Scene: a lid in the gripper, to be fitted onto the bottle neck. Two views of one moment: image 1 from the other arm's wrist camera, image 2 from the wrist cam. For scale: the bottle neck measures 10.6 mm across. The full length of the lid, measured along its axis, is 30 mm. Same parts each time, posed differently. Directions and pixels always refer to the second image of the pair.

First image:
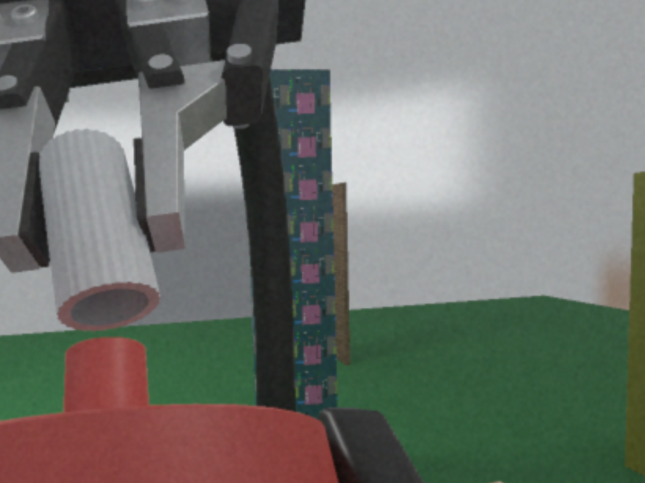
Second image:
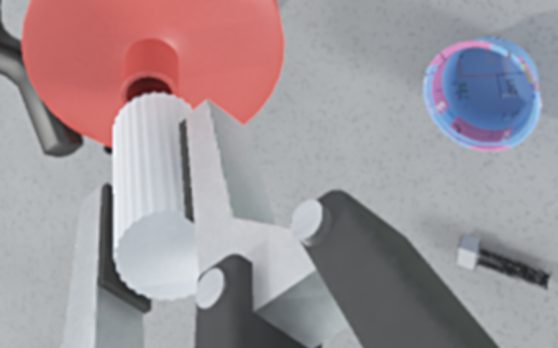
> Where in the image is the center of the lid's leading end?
x=156, y=131
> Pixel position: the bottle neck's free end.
x=149, y=96
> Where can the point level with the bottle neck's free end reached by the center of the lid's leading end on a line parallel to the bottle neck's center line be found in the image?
x=157, y=103
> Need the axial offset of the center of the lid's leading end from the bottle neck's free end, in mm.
7.5 mm

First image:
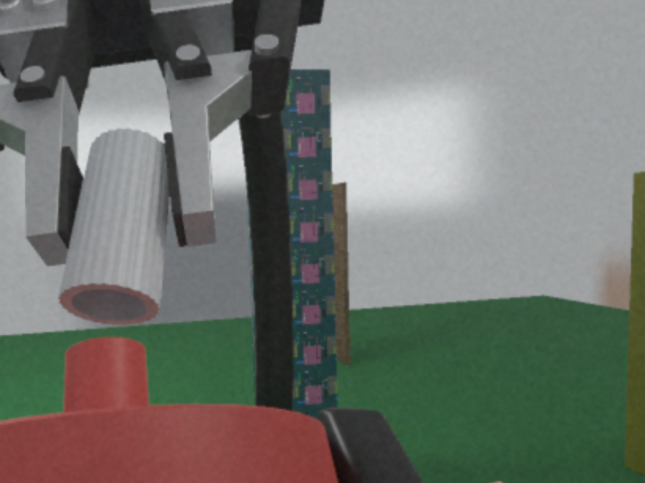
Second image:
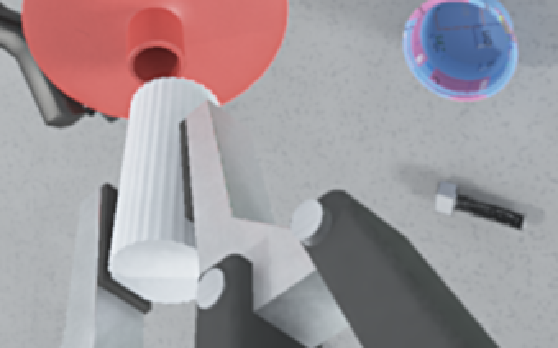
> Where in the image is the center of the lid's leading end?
x=175, y=109
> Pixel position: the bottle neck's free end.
x=156, y=65
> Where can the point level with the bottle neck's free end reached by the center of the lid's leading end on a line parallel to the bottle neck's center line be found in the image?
x=173, y=76
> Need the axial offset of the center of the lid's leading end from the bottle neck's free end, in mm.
8.7 mm

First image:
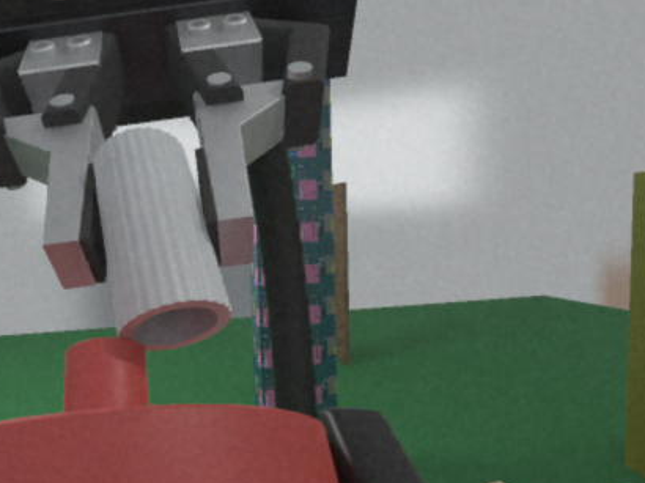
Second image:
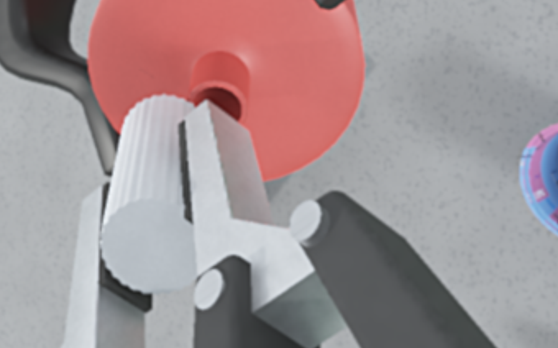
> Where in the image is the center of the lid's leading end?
x=166, y=135
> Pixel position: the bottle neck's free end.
x=217, y=108
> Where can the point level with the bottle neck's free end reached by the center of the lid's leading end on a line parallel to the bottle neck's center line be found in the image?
x=166, y=131
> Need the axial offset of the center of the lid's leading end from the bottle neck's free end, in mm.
1.0 mm
